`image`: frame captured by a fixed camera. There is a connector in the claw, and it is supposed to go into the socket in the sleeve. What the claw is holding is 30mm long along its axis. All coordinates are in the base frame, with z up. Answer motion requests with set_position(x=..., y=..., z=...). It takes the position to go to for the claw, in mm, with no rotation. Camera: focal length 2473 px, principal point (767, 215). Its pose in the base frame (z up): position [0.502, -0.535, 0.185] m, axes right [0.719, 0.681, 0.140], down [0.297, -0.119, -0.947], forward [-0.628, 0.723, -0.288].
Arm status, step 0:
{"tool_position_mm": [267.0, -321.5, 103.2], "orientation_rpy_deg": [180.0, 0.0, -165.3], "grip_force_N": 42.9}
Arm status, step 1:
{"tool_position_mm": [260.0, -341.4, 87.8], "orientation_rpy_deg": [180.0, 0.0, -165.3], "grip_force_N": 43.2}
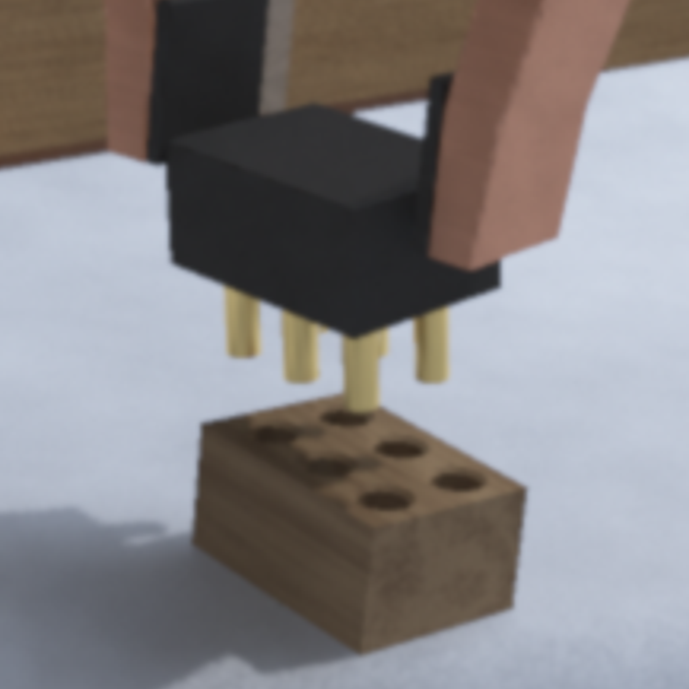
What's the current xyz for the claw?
[260.0, -341.4, 87.8]
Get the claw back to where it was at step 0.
set_position(x=267.0, y=-321.5, z=103.2)
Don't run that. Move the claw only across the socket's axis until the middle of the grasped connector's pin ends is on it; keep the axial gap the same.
set_position(x=267.4, y=-341.6, z=87.8)
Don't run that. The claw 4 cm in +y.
set_position(x=260.0, y=-301.4, z=87.8)
